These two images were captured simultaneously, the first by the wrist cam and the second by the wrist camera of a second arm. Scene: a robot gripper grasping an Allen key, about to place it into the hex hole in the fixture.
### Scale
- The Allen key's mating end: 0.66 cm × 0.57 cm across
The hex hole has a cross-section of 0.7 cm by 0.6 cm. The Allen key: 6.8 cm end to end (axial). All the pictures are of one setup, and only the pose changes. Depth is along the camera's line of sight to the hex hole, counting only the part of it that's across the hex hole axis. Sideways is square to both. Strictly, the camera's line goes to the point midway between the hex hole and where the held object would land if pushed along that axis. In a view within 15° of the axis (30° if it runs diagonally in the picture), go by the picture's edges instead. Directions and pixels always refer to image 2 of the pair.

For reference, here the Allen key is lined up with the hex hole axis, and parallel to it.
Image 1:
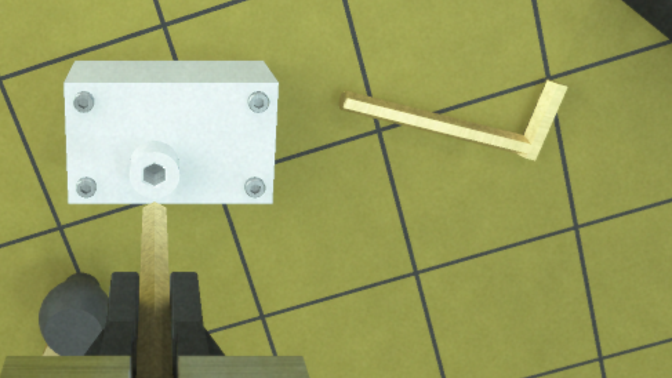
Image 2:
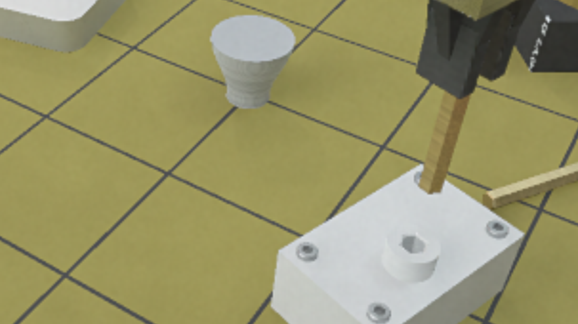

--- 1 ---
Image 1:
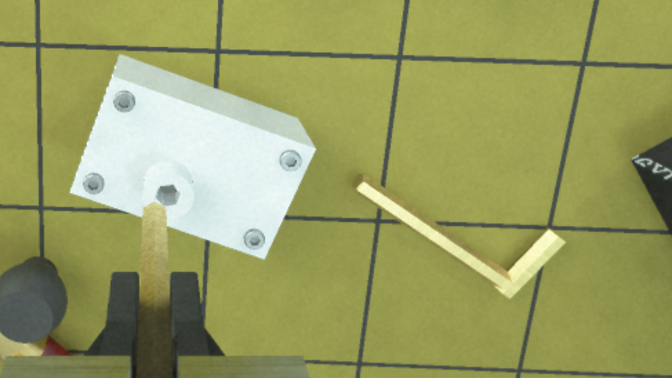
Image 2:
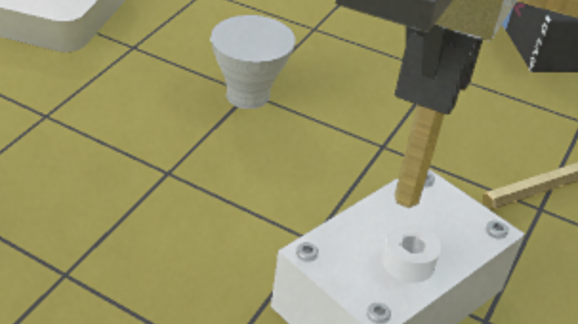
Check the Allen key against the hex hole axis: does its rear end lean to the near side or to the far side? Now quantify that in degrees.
1 degree to the far side
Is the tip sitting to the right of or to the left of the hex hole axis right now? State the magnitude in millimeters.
4.7 mm left
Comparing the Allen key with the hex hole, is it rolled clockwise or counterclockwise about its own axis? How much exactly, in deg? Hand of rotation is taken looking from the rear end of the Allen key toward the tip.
20 degrees counterclockwise
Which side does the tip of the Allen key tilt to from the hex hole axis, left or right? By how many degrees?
0 degrees

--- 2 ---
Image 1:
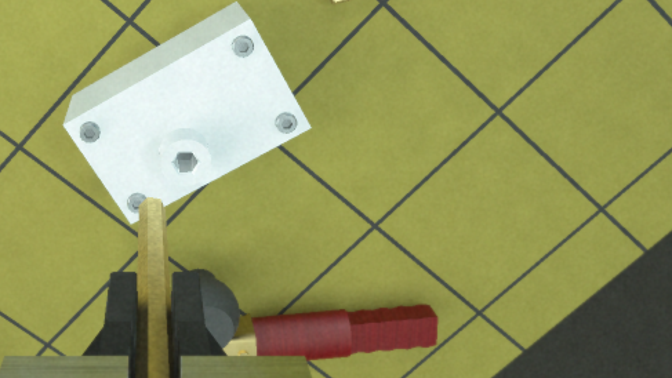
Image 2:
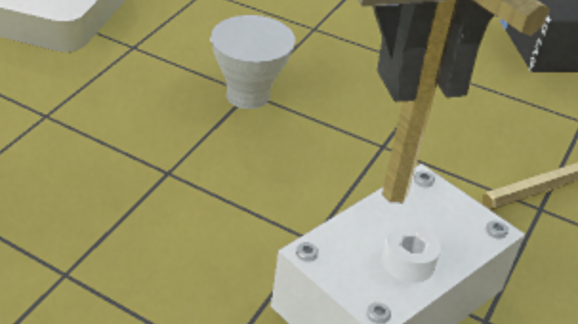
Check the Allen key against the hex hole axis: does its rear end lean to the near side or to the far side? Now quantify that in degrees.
1 degree to the near side
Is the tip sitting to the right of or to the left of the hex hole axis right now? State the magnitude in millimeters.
7.7 mm left
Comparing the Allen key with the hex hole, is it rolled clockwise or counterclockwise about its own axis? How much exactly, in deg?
11 degrees clockwise
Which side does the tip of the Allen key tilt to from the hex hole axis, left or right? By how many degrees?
0 degrees

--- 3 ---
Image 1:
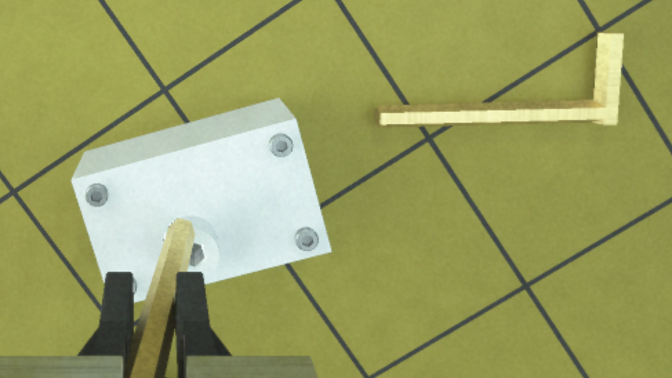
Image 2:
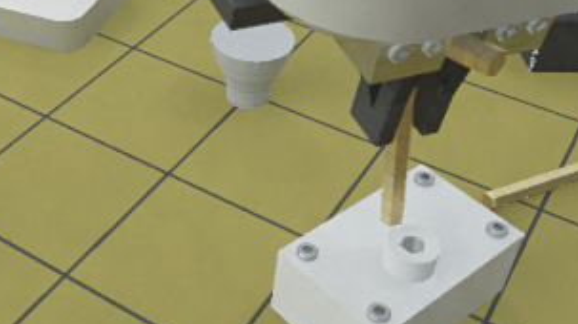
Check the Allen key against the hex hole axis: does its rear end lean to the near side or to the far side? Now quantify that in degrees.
4 degrees to the near side
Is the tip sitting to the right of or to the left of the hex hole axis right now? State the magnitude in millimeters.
7.2 mm left
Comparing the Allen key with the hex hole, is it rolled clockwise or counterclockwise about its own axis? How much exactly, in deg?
1 degree counterclockwise
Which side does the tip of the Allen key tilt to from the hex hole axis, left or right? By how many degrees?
6 degrees right

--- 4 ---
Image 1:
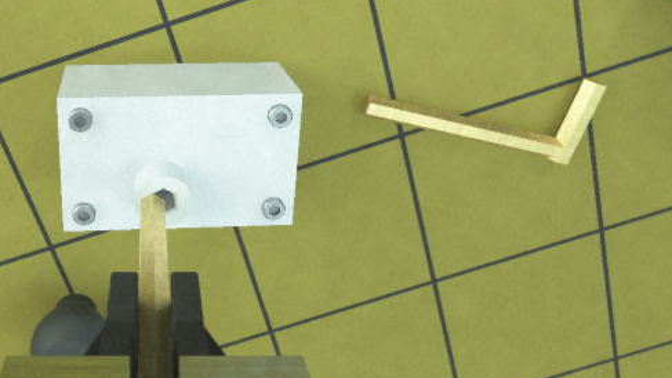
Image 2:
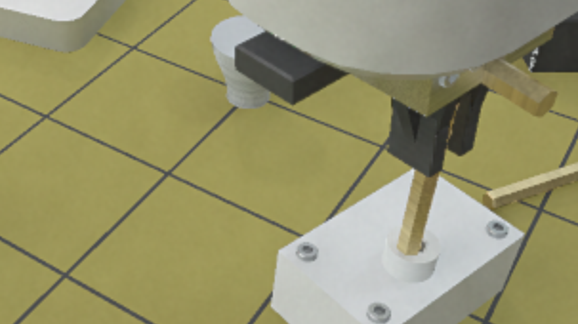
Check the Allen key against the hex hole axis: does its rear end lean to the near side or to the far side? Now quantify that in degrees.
2 degrees to the near side
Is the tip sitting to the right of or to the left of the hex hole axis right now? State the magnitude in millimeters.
1.0 mm left
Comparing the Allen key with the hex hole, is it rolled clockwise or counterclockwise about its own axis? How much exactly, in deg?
4 degrees clockwise
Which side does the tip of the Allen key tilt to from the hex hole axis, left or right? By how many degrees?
1 degree right

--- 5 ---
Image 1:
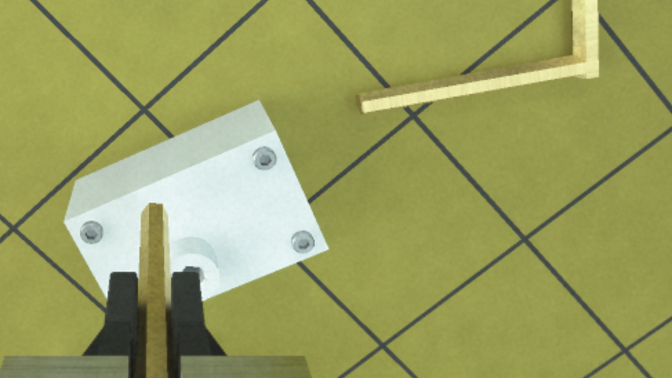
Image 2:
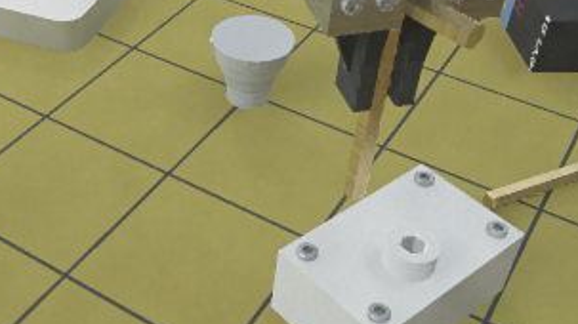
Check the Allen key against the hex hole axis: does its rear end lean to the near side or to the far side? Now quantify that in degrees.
0 degrees
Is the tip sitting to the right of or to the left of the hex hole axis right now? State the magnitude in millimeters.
18.4 mm left
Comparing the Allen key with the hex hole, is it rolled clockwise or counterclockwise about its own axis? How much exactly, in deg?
1 degree clockwise
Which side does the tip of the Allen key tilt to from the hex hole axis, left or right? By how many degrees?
0 degrees
